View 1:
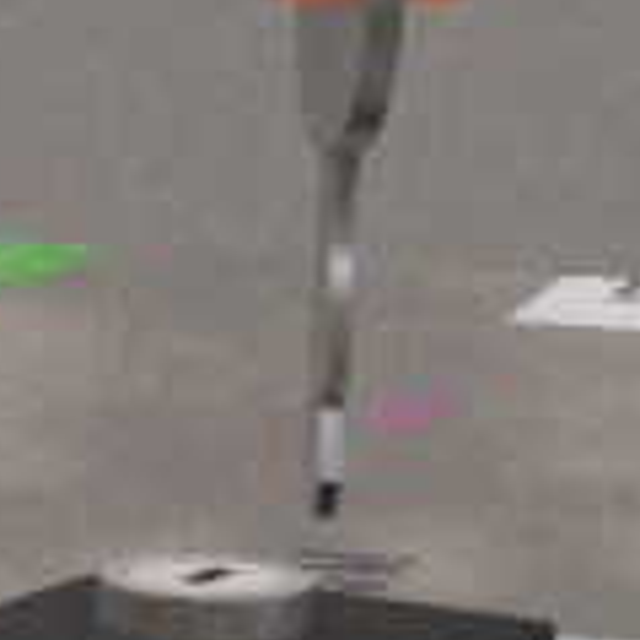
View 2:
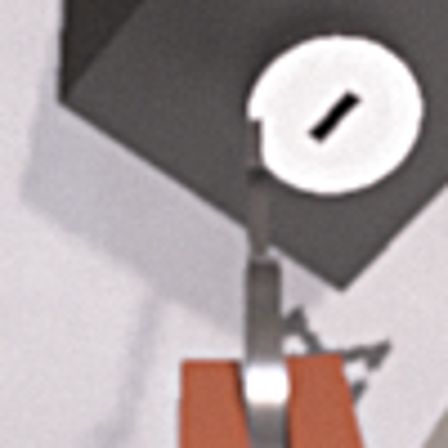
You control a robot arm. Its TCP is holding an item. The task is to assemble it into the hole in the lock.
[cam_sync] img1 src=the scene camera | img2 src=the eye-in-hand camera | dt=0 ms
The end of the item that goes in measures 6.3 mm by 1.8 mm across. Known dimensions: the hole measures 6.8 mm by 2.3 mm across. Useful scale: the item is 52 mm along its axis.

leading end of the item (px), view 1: [321, 518]
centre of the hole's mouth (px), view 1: [207, 576]
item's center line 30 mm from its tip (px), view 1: [342, 126]
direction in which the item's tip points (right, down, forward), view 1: [-0.04, 0.99, 0.15]
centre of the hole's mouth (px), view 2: [334, 116]
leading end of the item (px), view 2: [254, 123]
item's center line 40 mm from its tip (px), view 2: [263, 400]
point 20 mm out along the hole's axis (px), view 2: [352, 217]
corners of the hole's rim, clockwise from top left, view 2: [347, 86], [364, 99], [321, 145], [304, 134]
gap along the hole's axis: 5 mm
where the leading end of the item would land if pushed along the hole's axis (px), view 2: [251, 99]
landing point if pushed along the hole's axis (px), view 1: [318, 581]

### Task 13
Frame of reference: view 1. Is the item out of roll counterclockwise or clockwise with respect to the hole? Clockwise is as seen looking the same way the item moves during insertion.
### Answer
counterclockwise

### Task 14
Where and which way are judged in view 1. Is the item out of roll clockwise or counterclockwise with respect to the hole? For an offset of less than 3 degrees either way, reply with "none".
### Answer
counterclockwise

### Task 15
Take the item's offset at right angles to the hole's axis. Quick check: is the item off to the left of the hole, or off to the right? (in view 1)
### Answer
It's off to the right.

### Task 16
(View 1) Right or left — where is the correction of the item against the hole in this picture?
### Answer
Left

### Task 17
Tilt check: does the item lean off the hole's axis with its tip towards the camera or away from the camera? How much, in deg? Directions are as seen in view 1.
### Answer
towards, 8 degrees

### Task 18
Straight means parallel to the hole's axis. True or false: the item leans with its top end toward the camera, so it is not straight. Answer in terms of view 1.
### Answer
False

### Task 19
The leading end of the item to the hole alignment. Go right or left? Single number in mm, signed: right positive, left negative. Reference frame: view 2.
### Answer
8

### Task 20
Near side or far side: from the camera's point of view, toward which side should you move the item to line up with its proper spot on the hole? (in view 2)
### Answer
Far side
